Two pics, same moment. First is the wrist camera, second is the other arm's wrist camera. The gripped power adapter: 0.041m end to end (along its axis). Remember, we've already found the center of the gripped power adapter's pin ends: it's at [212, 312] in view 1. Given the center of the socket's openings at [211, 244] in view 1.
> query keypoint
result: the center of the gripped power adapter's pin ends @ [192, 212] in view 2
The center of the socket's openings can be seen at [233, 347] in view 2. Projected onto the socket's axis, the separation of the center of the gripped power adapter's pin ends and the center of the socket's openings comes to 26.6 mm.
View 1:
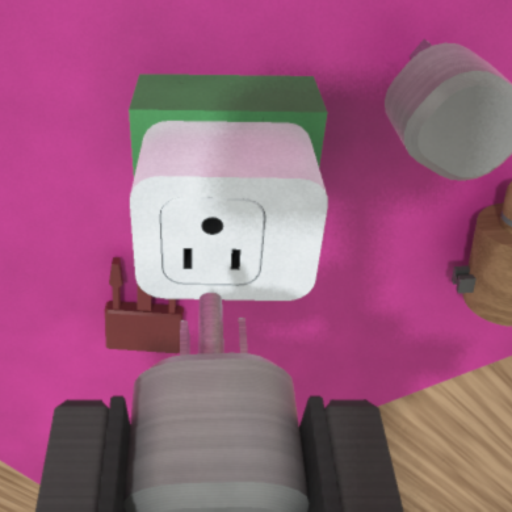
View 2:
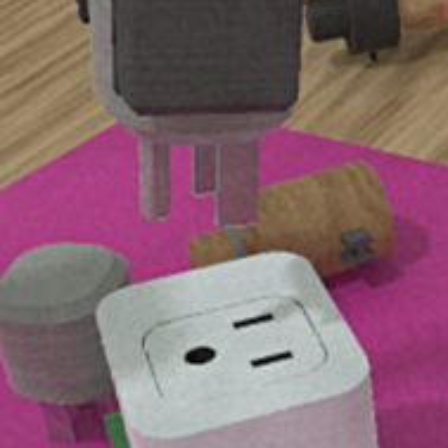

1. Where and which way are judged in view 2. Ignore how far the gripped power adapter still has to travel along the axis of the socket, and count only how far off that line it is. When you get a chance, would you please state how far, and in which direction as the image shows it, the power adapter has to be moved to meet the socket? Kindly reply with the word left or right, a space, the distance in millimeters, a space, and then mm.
right 2.5 mm
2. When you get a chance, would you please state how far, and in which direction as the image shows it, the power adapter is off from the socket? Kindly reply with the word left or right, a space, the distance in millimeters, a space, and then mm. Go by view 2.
left 2.5 mm
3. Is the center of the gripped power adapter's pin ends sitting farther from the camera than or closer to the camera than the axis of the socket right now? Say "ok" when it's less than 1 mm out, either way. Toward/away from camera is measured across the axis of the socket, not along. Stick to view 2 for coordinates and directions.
ok
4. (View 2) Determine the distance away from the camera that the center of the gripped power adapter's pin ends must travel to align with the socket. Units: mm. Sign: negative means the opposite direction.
+0.2
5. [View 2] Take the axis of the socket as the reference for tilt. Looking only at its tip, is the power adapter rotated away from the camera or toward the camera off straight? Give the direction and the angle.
Toward the camera, 3°
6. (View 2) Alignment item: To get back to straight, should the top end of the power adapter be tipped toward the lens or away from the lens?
The top end should be tipped 3° toward the lens.
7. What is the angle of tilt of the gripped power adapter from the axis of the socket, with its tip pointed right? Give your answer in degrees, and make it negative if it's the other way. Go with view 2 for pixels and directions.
-10
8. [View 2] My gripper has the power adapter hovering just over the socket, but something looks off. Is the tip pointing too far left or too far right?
Too far left.
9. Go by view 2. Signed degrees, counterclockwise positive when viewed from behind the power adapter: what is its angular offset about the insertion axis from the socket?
+5
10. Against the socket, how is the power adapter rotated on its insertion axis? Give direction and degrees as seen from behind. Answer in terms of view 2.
Anticlockwise 5°
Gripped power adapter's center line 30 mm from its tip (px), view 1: [215, 456]
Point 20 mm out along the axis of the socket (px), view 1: [211, 299]
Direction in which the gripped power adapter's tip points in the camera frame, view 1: [0.00, -0.71, 0.71]
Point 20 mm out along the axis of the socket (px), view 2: [214, 245]
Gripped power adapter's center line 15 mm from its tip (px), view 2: [192, 120]
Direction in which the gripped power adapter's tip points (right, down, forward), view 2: [-0.09, 0.84, 0.54]
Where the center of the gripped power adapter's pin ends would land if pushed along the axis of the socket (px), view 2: [218, 350]
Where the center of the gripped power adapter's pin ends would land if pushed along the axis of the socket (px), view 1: [212, 236]
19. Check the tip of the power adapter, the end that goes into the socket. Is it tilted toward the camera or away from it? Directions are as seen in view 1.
Toward the camera
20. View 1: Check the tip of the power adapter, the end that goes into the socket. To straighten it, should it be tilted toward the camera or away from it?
Away from it
